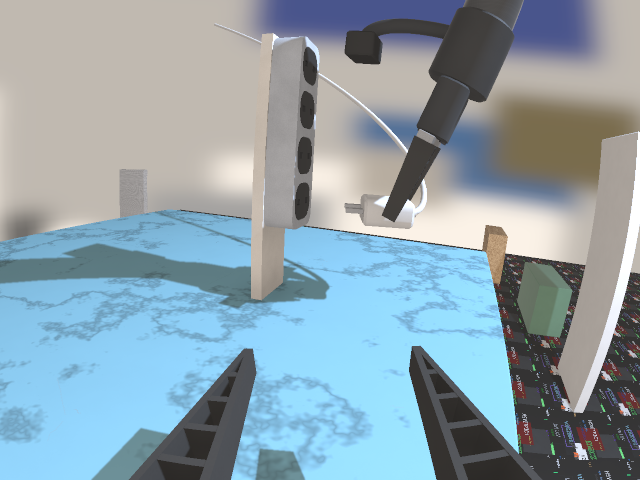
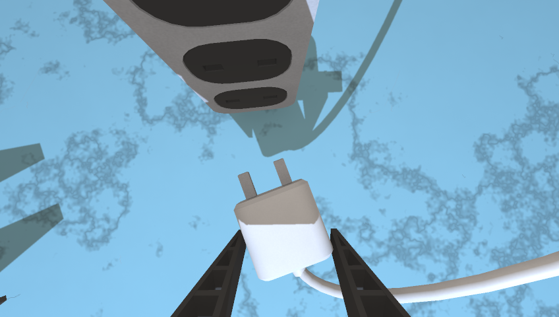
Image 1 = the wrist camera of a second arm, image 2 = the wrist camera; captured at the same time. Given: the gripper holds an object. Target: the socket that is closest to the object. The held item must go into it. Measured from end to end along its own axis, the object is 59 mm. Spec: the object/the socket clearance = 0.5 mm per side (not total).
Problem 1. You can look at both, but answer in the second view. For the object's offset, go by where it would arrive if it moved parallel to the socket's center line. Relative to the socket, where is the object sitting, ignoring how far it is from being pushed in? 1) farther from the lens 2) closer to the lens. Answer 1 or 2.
1
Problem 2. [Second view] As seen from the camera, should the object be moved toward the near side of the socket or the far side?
near
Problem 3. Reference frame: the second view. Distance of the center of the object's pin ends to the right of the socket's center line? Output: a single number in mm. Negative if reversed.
1
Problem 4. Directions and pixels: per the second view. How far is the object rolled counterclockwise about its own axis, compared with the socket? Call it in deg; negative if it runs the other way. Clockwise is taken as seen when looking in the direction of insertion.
2
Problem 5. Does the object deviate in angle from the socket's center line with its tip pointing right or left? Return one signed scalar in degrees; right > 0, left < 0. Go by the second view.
-15
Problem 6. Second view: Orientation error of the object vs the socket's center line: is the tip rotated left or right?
Left
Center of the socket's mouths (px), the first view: (302, 201)
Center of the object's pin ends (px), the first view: (344, 207)
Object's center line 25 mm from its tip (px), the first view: (372, 209)
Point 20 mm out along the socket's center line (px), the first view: (323, 202)
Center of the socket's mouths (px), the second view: (251, 99)
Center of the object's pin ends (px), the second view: (260, 166)
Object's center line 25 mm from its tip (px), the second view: (275, 207)
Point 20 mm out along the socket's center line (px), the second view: (255, 133)
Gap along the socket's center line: 39 mm
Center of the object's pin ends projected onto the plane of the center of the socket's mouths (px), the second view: (253, 100)
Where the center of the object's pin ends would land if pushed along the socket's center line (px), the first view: (302, 203)
